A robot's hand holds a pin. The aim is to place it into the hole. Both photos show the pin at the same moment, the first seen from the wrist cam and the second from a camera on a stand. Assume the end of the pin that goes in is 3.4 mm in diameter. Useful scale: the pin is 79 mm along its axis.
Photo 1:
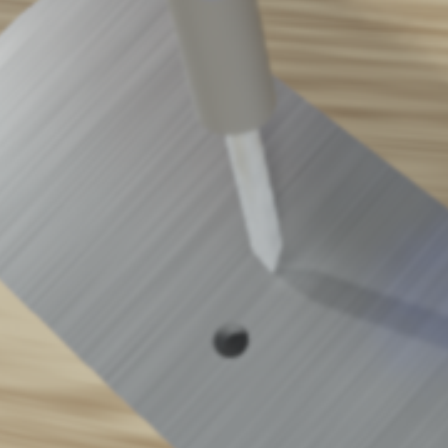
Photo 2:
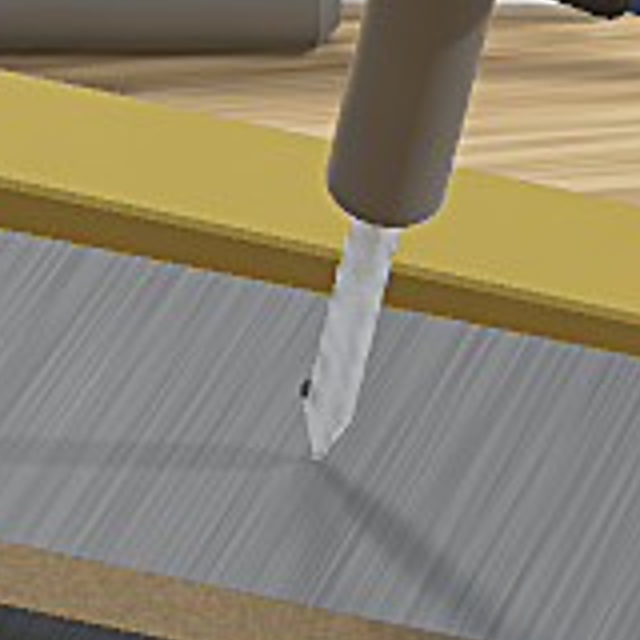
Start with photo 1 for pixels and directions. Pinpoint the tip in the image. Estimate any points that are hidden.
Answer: (272, 269)
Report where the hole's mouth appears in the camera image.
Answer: (231, 340)
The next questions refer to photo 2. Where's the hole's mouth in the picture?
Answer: (328, 392)
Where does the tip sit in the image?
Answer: (317, 457)
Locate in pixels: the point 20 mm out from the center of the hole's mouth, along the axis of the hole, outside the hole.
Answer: (344, 146)
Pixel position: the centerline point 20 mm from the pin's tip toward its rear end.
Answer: (363, 271)
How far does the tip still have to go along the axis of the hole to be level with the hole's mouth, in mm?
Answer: 0.2 mm
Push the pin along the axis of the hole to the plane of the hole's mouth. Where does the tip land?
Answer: (317, 460)
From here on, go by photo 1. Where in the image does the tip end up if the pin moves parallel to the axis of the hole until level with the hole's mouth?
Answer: (272, 270)
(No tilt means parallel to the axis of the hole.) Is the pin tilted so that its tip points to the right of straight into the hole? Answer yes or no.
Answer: no
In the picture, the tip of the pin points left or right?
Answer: left
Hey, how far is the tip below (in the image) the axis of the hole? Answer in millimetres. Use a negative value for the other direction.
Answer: -8.0
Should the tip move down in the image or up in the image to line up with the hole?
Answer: down
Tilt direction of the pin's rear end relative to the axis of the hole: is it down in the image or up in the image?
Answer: up
